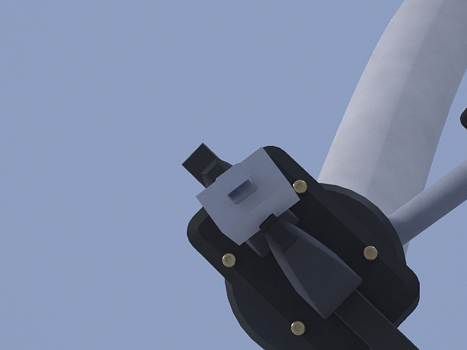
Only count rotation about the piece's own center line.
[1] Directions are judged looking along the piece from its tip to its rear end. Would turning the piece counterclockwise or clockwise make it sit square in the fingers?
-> Counterclockwise
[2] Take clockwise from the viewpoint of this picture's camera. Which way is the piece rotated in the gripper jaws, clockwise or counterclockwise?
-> Clockwise
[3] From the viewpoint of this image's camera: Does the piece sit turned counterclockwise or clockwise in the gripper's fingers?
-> Clockwise
